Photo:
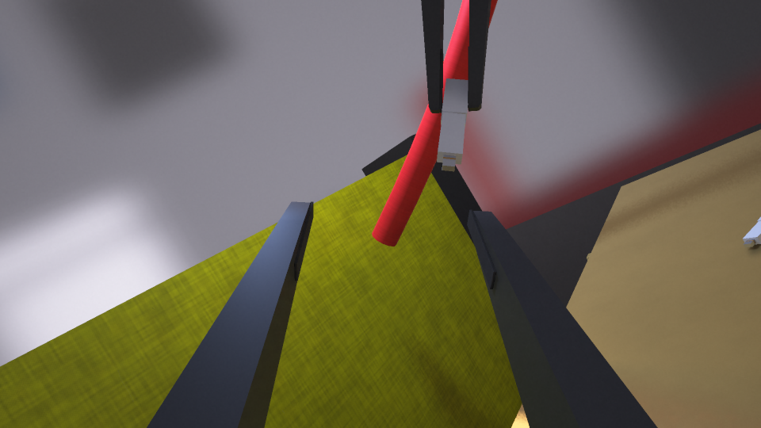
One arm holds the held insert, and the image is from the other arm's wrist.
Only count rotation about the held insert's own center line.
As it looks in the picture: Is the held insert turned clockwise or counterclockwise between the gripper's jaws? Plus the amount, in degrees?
clockwise, 10°
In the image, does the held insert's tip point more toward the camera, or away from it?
toward
